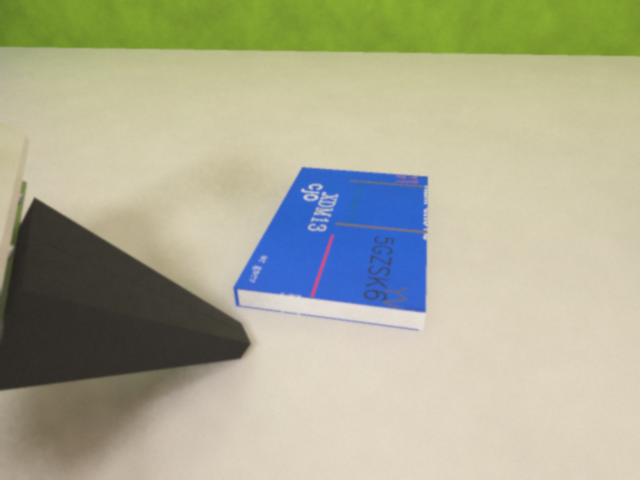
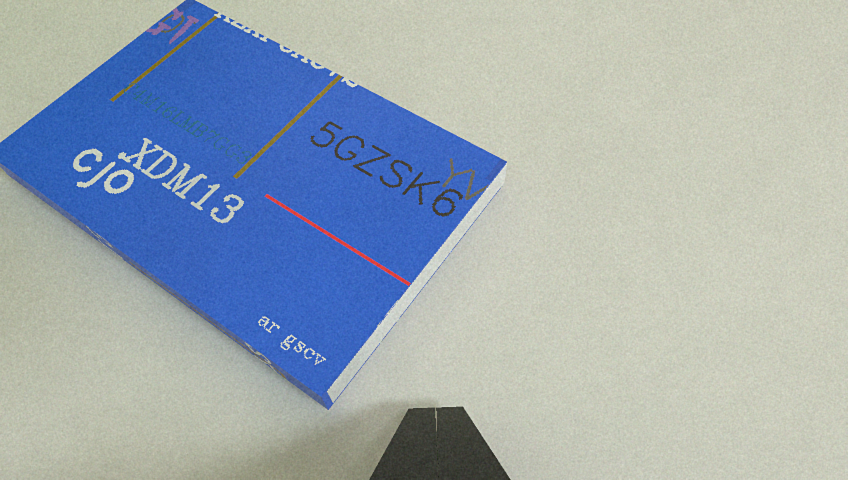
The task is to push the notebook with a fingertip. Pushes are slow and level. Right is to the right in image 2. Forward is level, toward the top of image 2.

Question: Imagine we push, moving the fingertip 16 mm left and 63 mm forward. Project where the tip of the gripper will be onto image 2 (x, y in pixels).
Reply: [382, 217]

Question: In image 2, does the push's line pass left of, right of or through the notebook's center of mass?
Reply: Right of it

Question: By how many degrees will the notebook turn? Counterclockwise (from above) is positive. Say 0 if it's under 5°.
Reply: 12
